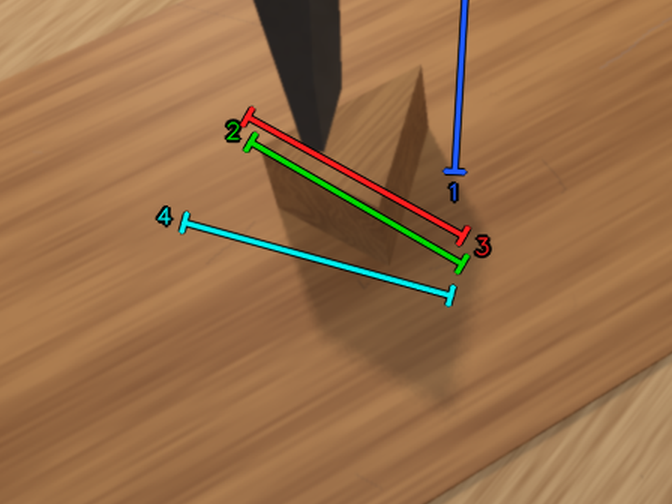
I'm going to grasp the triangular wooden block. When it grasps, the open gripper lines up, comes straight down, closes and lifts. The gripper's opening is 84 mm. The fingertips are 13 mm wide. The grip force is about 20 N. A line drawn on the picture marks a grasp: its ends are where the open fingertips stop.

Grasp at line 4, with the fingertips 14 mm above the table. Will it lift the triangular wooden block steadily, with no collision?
No
